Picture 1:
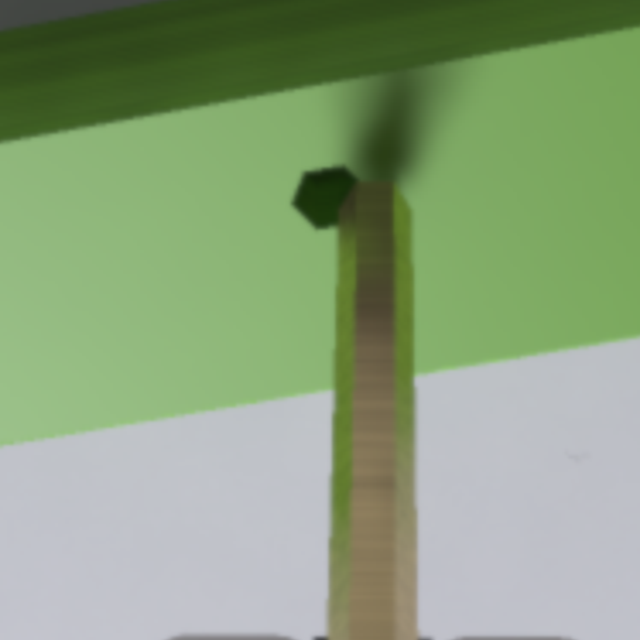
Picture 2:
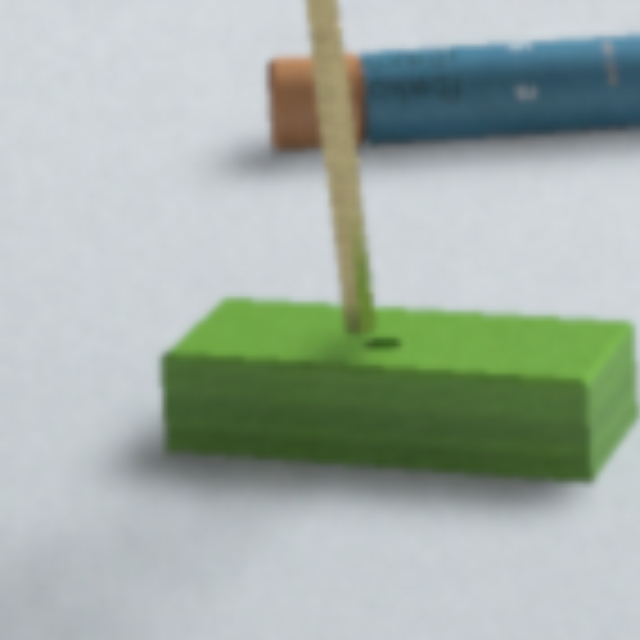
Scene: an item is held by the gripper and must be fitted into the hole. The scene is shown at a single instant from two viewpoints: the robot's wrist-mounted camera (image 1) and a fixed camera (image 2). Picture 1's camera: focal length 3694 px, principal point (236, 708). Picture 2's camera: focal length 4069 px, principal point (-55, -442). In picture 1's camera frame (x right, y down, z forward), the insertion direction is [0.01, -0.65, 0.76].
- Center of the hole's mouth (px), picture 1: (330, 197)
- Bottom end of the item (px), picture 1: (375, 208)
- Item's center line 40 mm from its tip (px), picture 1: (373, 539)
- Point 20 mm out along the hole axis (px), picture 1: (335, 395)
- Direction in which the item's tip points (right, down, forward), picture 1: [0.03, -0.53, 0.85]
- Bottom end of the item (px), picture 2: (361, 327)
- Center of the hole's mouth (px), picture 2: (382, 343)
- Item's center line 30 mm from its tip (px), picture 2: (332, 92)
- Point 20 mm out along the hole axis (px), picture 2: (373, 178)
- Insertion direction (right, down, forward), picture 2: [0.07, 0.99, 0.12]
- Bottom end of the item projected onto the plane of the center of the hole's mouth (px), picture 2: (361, 342)
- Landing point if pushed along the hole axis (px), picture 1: (374, 192)
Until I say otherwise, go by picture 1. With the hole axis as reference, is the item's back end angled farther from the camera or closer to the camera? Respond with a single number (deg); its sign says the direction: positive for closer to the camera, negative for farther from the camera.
9
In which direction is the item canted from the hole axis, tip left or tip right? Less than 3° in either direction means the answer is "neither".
neither
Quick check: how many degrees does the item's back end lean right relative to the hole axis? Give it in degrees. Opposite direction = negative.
-1
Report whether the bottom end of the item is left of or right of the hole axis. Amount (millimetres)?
Right, 2.6 mm
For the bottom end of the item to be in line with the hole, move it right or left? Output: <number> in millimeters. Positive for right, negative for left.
-2.6
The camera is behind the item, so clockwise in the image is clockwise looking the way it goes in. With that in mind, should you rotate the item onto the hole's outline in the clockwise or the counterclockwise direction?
Rotate it in the counterclockwise direction.
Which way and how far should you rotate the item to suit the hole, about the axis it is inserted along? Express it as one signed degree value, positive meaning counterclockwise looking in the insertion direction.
+11°
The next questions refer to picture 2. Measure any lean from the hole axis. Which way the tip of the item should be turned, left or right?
It should be turned to the left.
